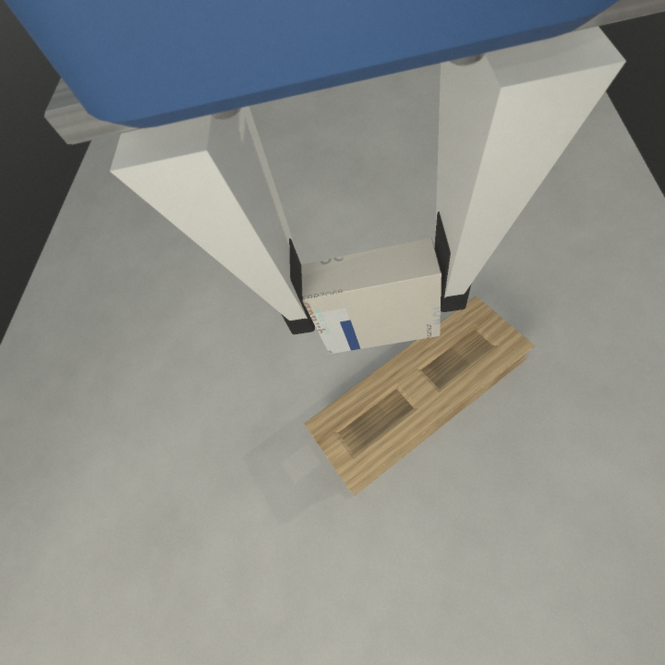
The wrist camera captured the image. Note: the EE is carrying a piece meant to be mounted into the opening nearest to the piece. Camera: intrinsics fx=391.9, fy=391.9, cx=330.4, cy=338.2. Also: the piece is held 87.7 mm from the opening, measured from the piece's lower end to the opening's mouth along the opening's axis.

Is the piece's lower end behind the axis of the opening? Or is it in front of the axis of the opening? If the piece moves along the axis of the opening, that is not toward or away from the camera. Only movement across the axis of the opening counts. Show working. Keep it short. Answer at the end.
Leading end at [380, 329], opening at [375, 419]
Gap along the axis ≈ 87.7 mm
Pushed straight in, it lands at [390, 401]
Its miss has a component of 15.3 px away from the viewer
Scale that way ≈ 1.68 px/mm
Offset = 15.3 / 1.68 = 9.1 mm
Final answer: behind
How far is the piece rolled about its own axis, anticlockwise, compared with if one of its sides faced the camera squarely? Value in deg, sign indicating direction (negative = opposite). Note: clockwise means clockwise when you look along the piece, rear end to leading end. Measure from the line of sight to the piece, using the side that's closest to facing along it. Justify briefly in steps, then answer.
Across its leading end, its midline runs from [328, 338] to [435, 319]
Square to the camera, that would run from [328, 341] to [435, 316]
So it's rolled about 4° clockwise
Final answer: -4
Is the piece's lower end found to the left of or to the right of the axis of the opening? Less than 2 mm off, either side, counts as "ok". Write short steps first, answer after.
Leading end at [380, 329], opening at [375, 419]
Gap along the axis ≈ 87.7 mm
Pushed straight in, it lands at [390, 401]
Its miss has a component of 17.8 px to the right
Scale that way ≈ 1.73 px/mm
Offset = 17.8 / 1.73 = 10.3 mm
Final answer: right
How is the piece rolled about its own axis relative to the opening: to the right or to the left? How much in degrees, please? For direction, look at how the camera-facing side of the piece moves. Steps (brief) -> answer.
Across its leading end, its midline runs from [328, 338] to [435, 319]
Matched to the opening, that would run from [337, 361] to [422, 298]
So it's rolled about 31° to the left
Final answer: left, 31 deg
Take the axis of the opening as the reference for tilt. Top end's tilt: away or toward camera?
away
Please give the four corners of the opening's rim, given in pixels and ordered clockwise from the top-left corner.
[337, 431], [396, 387], [414, 407], [353, 454]
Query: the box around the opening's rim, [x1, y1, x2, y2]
[337, 387, 414, 454]
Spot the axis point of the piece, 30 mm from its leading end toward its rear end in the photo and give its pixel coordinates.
[370, 282]
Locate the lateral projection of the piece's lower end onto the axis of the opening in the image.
[358, 354]
